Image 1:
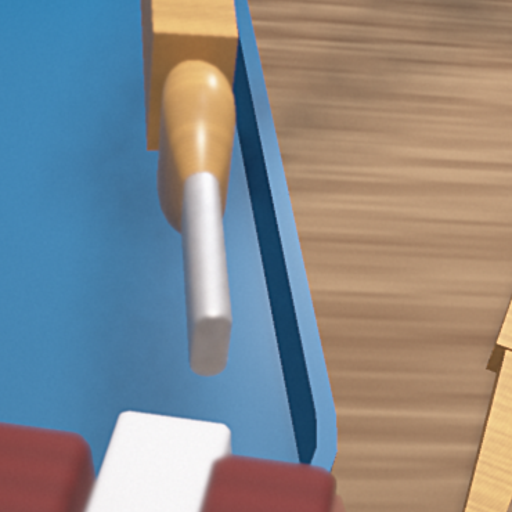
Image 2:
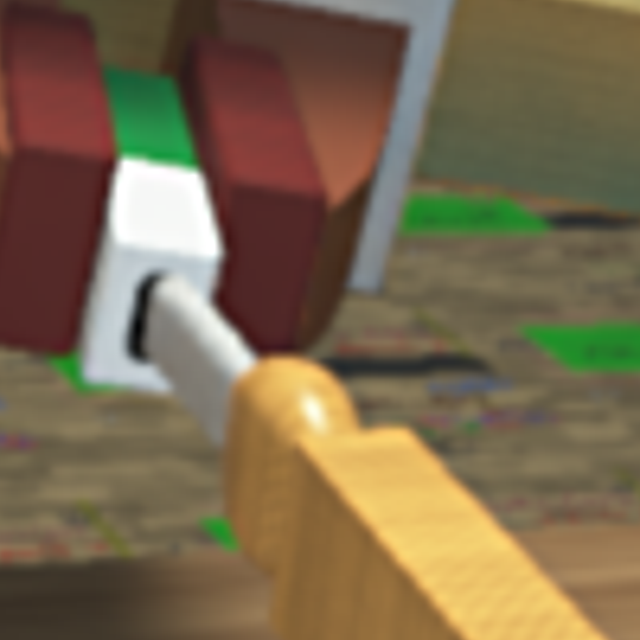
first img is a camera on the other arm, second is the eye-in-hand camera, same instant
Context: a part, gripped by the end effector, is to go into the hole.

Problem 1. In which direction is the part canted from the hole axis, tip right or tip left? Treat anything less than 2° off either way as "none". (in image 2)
left
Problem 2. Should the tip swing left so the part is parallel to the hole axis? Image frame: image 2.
no
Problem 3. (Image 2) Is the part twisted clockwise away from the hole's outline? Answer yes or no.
No
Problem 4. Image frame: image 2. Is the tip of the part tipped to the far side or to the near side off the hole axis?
near side
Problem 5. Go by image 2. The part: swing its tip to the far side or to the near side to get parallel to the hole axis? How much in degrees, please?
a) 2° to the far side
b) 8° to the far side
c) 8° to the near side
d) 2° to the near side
b
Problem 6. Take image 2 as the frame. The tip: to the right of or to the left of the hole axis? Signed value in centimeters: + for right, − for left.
0.08
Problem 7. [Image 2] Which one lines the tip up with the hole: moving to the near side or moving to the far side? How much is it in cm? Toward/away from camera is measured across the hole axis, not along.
far side, 0.26 cm
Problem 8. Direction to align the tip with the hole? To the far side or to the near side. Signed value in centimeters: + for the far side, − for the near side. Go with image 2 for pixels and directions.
0.26
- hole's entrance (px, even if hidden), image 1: (180, 465)
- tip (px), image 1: (210, 346)
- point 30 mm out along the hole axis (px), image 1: (272, 147)
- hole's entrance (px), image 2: (152, 317)
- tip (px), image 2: (166, 319)
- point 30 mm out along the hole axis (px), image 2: (195, 524)
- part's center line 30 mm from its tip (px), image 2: (363, 557)
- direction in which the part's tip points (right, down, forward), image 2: [-0.53, -0.36, 0.76]
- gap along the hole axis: 0.71 cm
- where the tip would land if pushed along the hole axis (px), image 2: (156, 275)
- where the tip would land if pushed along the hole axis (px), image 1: (183, 438)
